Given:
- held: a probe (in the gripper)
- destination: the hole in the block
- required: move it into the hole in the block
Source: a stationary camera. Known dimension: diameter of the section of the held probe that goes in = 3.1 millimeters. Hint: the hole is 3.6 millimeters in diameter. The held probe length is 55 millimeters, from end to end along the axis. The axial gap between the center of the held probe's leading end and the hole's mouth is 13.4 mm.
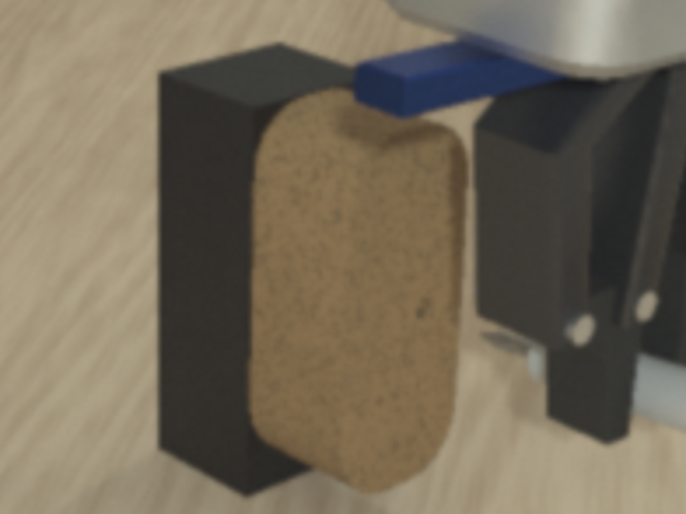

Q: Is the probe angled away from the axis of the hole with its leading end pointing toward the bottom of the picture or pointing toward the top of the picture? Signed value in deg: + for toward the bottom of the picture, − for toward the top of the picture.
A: 4
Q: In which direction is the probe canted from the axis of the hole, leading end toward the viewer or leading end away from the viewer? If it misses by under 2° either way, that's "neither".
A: Away
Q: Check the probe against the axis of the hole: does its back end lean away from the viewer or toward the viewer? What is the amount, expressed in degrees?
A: Toward, 9°
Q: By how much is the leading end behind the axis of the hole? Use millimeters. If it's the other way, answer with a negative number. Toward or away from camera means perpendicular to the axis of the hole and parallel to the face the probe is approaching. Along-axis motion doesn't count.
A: 0.0
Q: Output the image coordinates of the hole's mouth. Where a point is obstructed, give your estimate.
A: (425, 309)
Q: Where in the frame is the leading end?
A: (480, 333)
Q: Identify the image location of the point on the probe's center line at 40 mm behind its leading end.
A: (649, 388)
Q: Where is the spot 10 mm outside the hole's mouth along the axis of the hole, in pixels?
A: (466, 327)
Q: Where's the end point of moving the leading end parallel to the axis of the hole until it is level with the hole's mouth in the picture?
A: (425, 309)
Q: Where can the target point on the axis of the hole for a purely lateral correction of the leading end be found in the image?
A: (480, 333)
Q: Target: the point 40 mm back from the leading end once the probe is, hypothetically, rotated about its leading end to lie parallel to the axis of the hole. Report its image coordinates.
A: (663, 413)
